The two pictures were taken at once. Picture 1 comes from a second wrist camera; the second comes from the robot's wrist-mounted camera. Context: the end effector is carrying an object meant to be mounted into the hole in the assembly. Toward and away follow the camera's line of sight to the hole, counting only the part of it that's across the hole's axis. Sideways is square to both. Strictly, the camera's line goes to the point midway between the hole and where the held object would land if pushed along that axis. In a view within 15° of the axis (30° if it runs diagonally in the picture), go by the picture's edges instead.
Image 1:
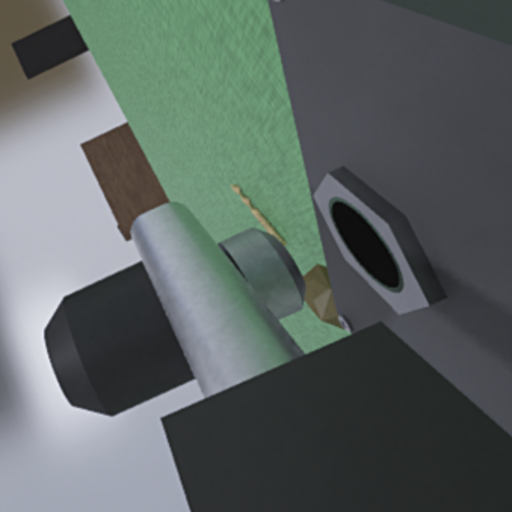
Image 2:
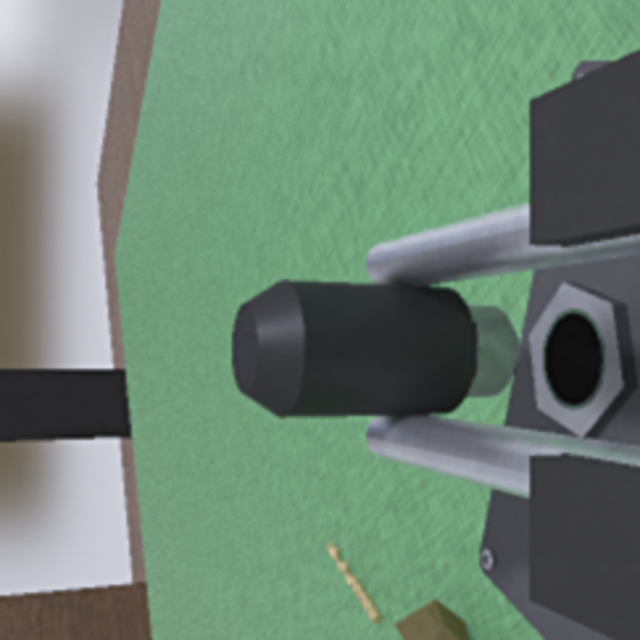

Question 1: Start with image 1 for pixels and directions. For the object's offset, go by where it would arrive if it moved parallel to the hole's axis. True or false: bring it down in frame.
True

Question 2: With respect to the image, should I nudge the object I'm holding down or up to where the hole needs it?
down

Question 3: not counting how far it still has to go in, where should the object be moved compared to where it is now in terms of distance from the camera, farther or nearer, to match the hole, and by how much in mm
nearer, 1.2 mm

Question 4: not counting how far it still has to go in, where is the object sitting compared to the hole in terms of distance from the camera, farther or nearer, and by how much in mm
farther, 1.2 mm
